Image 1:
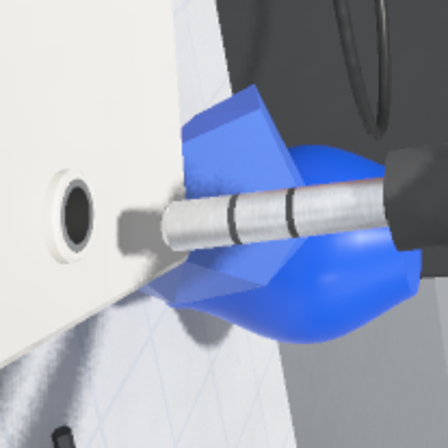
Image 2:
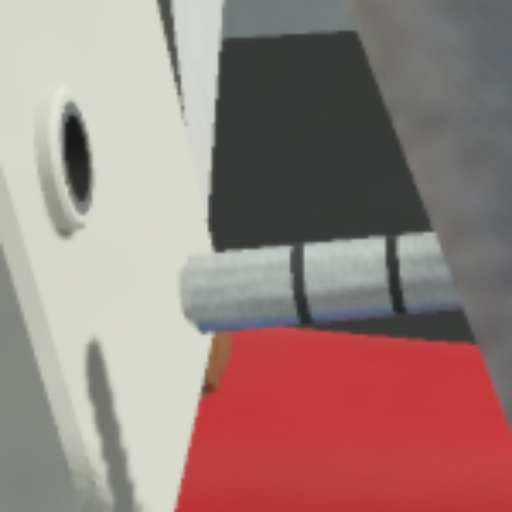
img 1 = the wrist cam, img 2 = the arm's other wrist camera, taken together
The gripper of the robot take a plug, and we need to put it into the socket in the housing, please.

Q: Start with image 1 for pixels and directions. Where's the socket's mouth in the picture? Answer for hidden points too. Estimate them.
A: (77, 215)
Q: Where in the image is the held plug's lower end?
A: (168, 227)
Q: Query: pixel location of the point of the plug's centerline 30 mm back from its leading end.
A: (395, 200)
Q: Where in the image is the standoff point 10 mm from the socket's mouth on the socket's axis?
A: (158, 208)
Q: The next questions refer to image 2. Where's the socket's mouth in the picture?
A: (76, 158)
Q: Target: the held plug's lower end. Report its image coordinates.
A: (185, 295)
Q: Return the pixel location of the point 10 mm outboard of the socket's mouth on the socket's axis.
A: (204, 149)
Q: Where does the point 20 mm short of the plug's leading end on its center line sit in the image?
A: (435, 271)
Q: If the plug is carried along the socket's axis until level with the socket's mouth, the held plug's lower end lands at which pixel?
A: (100, 301)
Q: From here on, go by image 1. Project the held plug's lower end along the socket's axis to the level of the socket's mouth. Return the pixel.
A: (116, 231)
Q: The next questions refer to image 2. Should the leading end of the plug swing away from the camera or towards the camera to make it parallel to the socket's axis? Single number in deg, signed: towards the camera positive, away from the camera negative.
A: -1
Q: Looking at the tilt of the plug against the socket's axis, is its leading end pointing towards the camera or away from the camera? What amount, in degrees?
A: Towards, 1°
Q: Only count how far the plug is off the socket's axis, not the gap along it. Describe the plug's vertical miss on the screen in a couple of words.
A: Too far down
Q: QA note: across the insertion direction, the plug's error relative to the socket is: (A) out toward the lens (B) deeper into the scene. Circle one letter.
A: B
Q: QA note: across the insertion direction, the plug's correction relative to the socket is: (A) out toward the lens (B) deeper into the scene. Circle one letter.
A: A
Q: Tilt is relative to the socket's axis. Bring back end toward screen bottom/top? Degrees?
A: Toward screen bottom, 2°
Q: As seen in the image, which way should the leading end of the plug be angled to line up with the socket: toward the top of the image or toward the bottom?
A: top
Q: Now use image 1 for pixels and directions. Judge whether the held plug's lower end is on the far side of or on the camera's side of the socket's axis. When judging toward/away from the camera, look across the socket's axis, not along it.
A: Far side
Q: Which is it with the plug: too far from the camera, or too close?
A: Too far from the camera, 11 mm.
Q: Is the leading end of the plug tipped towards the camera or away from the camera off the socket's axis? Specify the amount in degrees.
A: Away, 1°
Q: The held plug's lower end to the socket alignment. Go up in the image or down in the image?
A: Up
